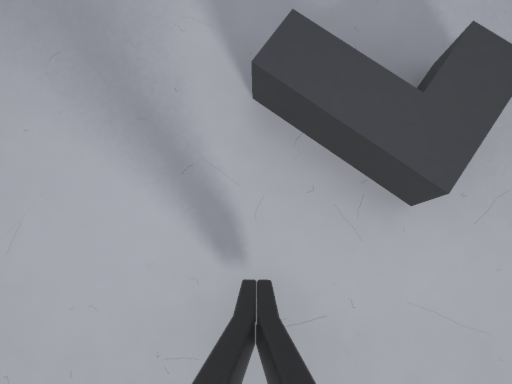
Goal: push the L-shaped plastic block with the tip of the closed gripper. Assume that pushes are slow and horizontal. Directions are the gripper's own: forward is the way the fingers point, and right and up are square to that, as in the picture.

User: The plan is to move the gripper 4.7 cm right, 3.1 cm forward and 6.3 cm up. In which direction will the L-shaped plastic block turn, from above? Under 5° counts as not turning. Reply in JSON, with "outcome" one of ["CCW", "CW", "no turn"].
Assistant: {"outcome": "no turn"}
